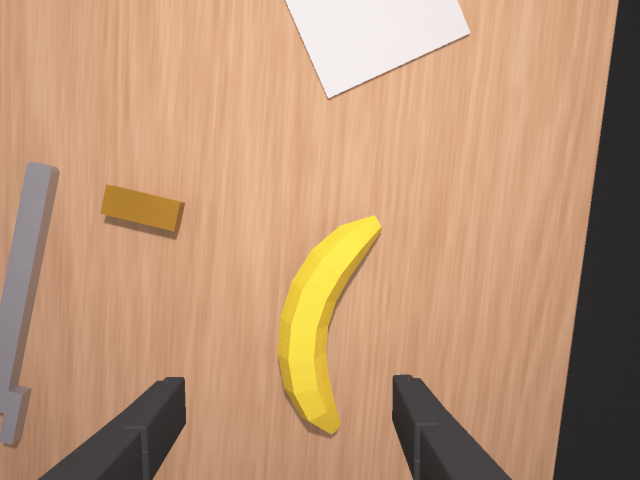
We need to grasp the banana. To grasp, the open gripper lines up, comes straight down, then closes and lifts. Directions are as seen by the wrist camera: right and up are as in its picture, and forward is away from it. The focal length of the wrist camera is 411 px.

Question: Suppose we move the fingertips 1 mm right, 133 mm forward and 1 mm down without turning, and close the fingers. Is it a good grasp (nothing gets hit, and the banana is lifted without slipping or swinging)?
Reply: No

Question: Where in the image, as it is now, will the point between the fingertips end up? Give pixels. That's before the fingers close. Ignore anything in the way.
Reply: (305, 325)

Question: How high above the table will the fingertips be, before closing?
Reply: 28 mm

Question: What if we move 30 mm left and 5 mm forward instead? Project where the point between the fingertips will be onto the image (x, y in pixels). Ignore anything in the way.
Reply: (210, 394)

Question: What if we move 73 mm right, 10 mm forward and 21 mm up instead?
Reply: (480, 335)
